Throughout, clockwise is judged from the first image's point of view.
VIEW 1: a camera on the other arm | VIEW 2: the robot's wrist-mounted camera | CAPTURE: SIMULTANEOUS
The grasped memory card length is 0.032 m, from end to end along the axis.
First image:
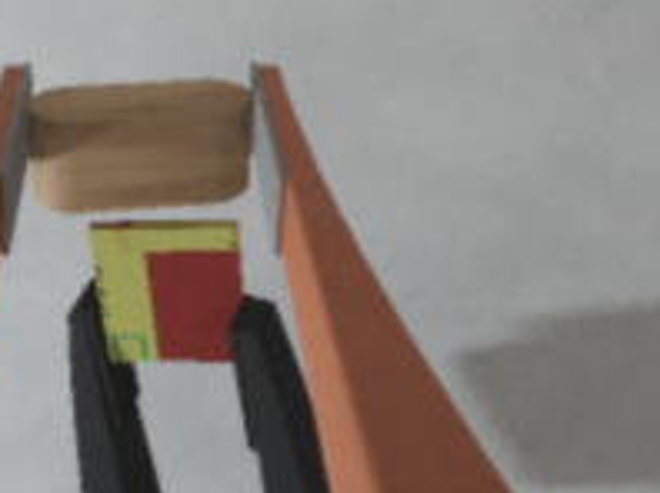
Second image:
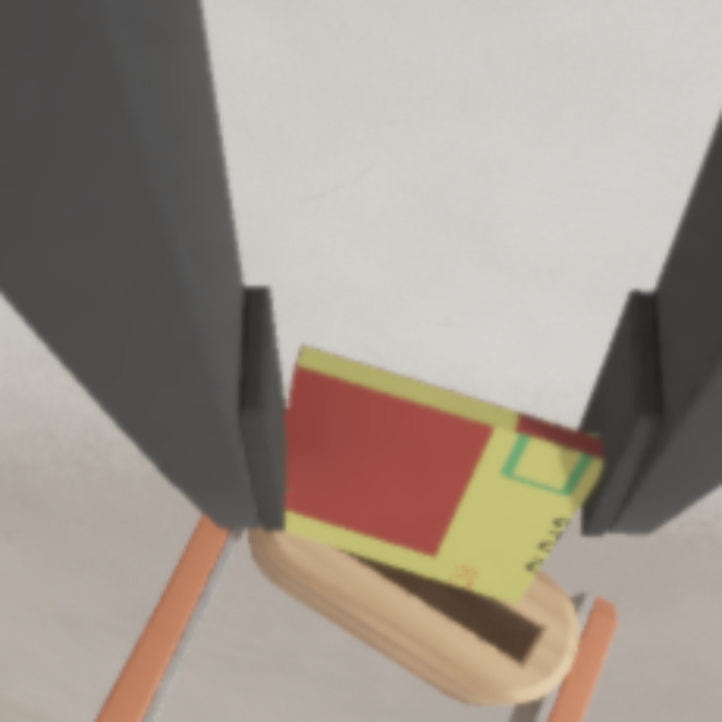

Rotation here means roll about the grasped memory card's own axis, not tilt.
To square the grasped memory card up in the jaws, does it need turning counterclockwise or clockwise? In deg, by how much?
Clockwise, 15.3 deg
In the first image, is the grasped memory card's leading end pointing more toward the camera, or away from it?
Toward
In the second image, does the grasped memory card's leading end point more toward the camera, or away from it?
Away
